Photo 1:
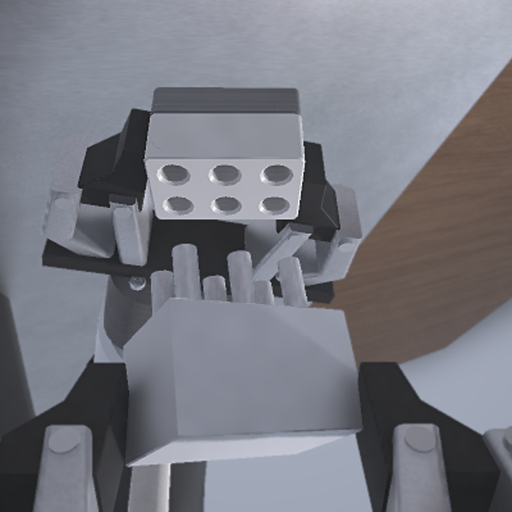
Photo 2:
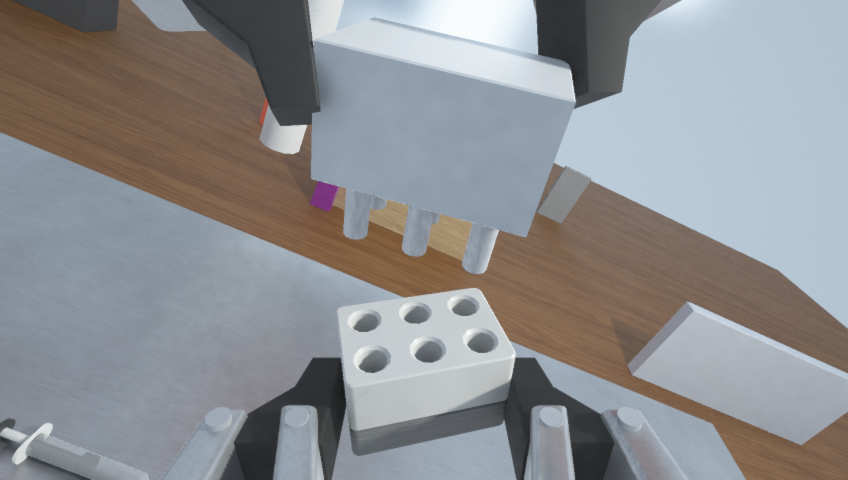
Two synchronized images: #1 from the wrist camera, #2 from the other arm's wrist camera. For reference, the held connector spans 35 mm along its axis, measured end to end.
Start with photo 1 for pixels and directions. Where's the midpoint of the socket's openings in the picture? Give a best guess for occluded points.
(225, 191)

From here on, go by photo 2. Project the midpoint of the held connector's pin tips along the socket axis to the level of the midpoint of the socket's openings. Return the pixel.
(419, 318)

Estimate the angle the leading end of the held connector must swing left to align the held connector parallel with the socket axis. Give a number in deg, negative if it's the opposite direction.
-8

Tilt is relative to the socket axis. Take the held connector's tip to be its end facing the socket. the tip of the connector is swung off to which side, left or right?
left

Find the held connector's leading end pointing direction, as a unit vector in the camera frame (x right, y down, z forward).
[-0.16, 0.80, 0.57]

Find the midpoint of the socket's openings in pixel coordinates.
(421, 329)

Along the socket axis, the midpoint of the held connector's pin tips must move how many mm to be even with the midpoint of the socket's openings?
23 mm

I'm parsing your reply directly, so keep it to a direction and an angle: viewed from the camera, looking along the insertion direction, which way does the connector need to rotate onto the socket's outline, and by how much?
counterclockwise 28°

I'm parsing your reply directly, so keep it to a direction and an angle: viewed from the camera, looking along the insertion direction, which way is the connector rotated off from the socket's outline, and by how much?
clockwise 28°

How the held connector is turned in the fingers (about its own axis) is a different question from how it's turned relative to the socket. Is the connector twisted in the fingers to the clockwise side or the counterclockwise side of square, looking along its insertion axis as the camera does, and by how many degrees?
the clockwise side, 28 degrees

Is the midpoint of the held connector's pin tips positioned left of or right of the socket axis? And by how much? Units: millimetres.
0 mm

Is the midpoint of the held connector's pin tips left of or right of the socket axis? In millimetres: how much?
0 mm

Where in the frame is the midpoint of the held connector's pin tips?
(421, 232)

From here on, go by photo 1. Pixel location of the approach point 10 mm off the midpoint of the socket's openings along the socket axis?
(224, 225)

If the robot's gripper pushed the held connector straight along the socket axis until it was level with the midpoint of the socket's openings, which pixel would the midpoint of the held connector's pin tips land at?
(227, 182)

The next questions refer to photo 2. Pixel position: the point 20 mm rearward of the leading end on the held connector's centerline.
(439, 141)

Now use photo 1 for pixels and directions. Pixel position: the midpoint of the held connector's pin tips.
(225, 268)

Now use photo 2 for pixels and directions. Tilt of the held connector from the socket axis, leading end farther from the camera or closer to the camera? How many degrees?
3° farther

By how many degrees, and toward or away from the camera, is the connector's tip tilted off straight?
3 degrees, away from the camera.

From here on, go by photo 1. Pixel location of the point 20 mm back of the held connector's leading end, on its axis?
(237, 362)

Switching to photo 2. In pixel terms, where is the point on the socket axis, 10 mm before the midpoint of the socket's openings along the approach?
(421, 295)

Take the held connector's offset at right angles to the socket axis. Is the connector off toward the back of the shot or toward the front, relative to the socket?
Toward the back

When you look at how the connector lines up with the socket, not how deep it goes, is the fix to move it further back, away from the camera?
No

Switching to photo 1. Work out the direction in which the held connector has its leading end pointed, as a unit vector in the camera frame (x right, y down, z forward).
[-0.13, -0.85, 0.51]
